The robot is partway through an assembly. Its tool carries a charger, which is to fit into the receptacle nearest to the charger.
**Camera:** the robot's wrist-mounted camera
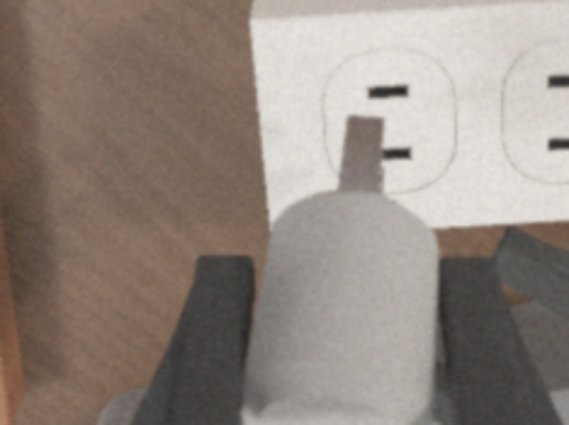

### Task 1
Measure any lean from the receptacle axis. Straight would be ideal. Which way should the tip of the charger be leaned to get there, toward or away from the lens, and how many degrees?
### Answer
Away from the lens, 19°

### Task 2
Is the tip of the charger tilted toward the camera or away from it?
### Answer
toward

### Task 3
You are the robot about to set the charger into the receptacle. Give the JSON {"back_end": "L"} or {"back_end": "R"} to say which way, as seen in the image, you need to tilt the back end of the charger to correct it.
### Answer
{"back_end": "R"}

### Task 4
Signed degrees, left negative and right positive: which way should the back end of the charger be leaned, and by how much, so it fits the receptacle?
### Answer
+9°

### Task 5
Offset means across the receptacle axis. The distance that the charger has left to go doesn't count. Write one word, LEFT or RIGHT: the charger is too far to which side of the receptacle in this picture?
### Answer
LEFT

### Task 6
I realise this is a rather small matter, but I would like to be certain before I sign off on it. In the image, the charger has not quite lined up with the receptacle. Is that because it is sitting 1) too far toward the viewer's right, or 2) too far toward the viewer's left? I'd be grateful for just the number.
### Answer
2

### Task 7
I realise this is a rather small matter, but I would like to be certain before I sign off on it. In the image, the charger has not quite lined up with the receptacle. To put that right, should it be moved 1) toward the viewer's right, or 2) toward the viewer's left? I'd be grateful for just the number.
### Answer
1

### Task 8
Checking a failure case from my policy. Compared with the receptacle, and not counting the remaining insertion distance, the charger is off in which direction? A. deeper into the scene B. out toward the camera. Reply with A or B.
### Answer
B

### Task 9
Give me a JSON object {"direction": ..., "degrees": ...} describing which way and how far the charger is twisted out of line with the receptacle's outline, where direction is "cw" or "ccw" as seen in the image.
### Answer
{"direction": "cw", "degrees": 3}

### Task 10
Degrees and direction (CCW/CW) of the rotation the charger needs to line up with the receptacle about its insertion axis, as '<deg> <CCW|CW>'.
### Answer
3 CCW

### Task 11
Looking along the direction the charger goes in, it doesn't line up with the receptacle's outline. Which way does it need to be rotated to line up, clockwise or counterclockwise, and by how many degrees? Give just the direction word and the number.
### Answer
counterclockwise 3
